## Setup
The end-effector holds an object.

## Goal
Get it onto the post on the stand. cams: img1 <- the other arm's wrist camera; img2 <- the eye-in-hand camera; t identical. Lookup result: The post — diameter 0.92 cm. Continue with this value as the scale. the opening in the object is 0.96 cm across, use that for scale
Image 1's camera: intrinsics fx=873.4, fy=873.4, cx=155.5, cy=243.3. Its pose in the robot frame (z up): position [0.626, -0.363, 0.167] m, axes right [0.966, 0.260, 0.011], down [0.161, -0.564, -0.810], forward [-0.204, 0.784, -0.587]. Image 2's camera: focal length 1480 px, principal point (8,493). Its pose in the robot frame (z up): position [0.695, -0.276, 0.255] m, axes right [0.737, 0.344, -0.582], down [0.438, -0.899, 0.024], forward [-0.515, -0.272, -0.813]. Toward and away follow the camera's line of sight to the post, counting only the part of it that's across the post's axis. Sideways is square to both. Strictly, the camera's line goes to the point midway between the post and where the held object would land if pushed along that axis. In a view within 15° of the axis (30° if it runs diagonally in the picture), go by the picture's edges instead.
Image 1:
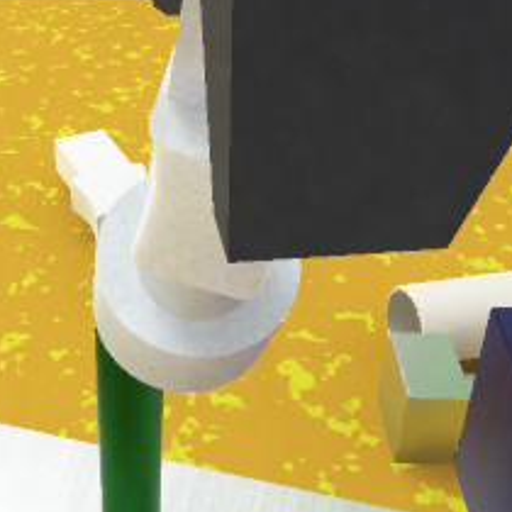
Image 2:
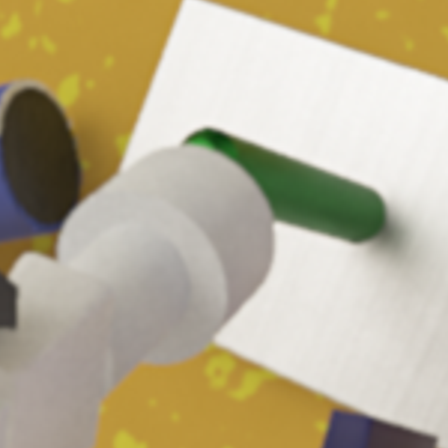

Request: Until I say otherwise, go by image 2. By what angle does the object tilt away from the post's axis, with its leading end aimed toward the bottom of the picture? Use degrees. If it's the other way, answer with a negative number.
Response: -28.7
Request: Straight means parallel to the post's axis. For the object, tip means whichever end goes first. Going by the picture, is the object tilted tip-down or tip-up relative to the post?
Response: tip-up
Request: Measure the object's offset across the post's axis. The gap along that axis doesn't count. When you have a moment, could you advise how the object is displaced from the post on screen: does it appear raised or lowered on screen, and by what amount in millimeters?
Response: Lowered, 7.7 mm
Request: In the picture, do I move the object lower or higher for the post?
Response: Move it higher in the picture.
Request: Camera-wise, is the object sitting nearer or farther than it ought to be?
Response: nearer
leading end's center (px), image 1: (183,304)
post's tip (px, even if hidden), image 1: (129,316)
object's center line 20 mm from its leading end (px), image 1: (207,231)
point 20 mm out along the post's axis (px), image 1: (128,184)
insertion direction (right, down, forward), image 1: [-0.01, 0.81, 0.59]
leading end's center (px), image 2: (193,229)
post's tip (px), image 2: (196,160)
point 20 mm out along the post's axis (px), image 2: (110,132)
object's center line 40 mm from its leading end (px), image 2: (15,395)
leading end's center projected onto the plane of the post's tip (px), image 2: (231,239)
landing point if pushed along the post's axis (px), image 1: (181,365)
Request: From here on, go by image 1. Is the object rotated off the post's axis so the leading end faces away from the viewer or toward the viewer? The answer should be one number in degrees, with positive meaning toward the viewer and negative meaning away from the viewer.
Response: -30.0
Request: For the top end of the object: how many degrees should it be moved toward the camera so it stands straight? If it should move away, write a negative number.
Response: -30.0°
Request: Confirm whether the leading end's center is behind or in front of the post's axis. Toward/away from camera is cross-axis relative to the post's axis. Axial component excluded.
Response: in front
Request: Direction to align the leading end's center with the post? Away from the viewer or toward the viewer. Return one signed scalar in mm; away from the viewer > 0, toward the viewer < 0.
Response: +8.9
